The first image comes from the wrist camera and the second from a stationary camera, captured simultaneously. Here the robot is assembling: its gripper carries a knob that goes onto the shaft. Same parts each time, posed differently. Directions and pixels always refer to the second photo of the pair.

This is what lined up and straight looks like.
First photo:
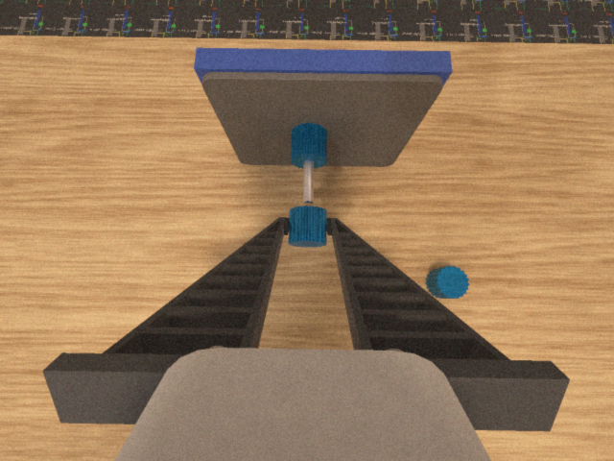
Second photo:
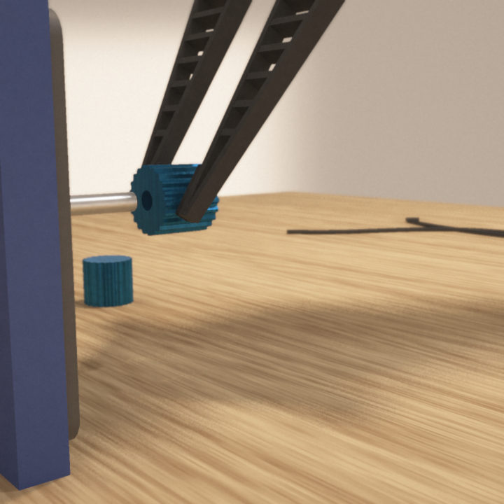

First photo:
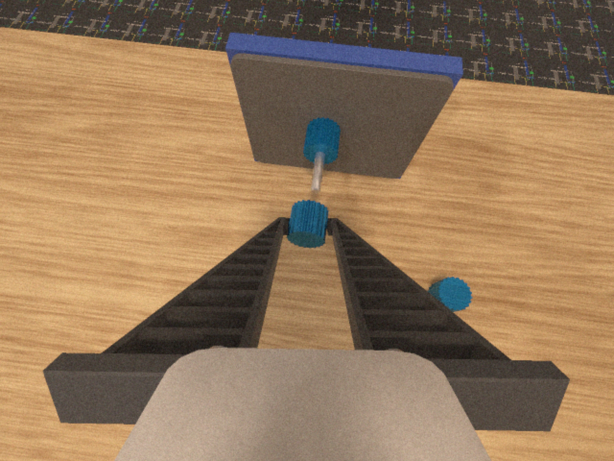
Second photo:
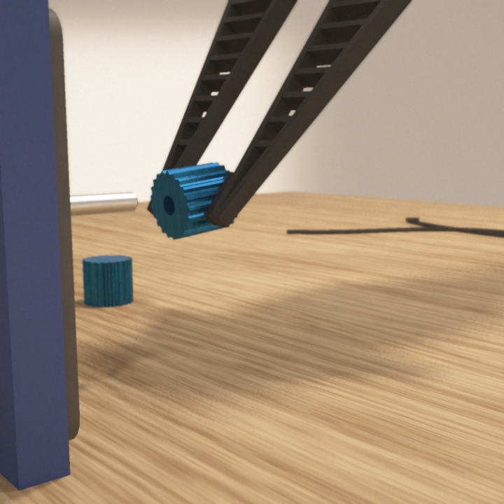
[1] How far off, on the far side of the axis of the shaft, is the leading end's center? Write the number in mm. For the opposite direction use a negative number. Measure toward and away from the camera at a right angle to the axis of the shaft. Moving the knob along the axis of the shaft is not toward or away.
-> -1.4

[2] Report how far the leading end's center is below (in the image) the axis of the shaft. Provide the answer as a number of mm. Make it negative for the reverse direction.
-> +2.0
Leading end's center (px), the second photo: (168, 205)

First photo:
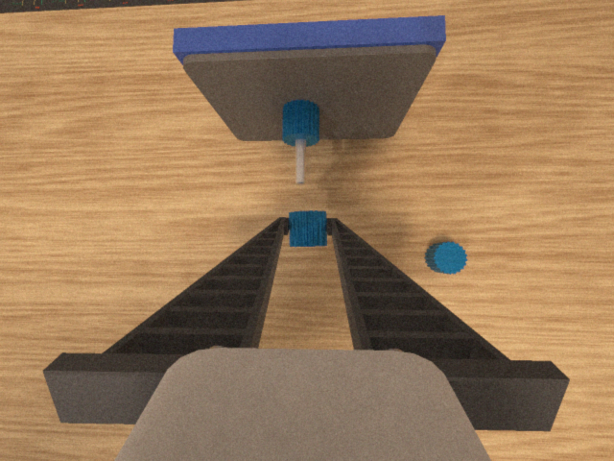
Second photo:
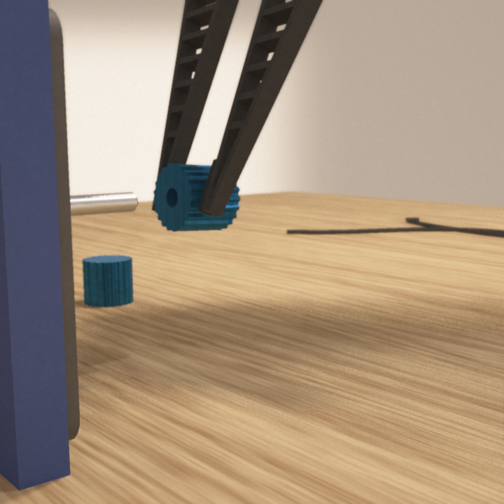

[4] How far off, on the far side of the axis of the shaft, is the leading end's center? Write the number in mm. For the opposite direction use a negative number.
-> +4.3

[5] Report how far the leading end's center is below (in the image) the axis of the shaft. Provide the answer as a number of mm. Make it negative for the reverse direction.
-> -0.4
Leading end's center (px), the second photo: (172, 197)
